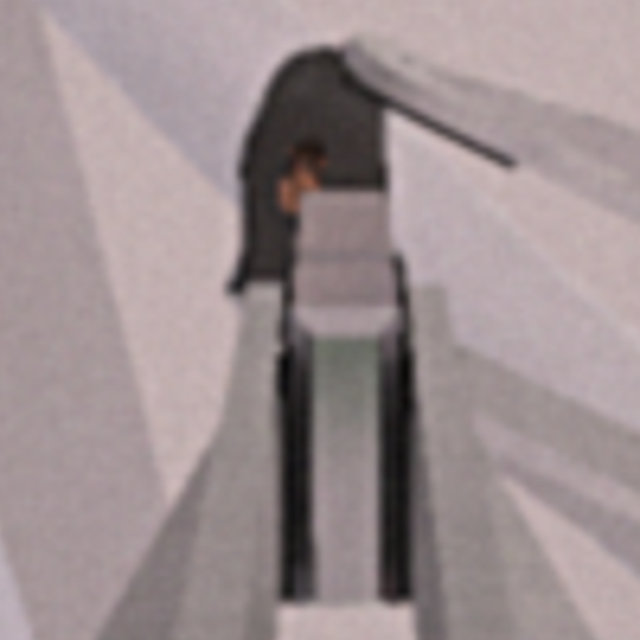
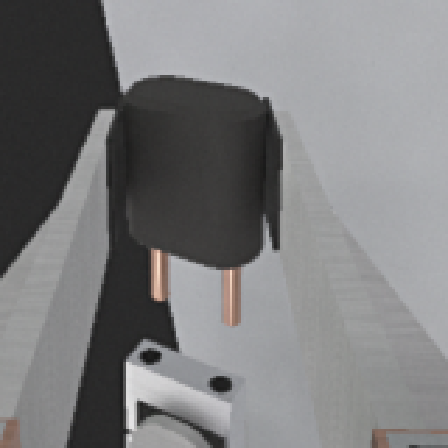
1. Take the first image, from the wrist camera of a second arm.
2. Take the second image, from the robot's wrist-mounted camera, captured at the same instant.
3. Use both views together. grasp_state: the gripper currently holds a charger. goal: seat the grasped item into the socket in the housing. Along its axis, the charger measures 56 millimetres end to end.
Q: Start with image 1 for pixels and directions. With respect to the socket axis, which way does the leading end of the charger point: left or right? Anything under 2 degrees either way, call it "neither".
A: Left

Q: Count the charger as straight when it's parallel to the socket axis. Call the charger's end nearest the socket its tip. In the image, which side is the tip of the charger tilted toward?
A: Left

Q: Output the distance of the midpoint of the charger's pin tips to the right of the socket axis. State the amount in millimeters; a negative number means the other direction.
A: -5.1

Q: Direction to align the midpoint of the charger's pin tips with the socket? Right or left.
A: Right

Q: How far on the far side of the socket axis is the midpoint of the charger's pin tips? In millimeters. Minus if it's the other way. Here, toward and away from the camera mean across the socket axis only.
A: 0.4

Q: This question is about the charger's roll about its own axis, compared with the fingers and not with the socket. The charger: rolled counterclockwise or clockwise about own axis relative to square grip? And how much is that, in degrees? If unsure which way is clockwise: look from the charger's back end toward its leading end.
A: Clockwise, 28 degrees
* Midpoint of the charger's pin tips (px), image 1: [300, 274]
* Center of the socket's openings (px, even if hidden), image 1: [345, 316]
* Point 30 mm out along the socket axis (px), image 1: [345, 228]
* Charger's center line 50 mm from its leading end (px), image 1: [324, 160]
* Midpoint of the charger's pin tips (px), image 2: [195, 308]
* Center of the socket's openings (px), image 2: [184, 369]
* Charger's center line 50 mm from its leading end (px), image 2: [193, 116]
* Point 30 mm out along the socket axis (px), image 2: [184, 257]
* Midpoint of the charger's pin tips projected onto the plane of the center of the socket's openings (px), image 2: [195, 356]
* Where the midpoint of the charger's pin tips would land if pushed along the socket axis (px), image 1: [297, 318]
